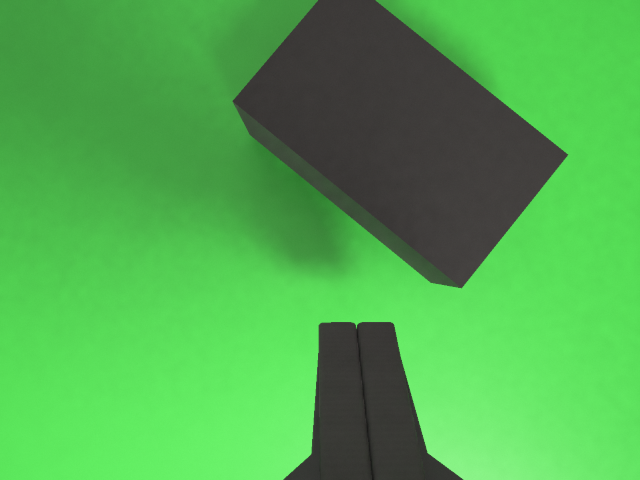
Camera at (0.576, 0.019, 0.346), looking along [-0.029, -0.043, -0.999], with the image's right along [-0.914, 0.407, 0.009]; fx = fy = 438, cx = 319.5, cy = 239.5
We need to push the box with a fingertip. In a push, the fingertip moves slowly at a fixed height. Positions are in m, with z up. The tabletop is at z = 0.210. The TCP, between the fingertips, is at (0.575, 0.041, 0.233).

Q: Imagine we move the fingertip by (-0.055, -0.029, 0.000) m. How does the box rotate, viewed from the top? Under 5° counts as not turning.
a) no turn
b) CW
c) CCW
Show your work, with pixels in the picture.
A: The push goes from (355, 338) to (499, 149).
In the picture, it goes mostly up.
The center of mass is at (390, 143). Projected to the push's height, it's at (395, 135).
The push's line passes right of the center of mass.
Pushing up, right of the center of mass, turns it counterclockwise.
Answer: c
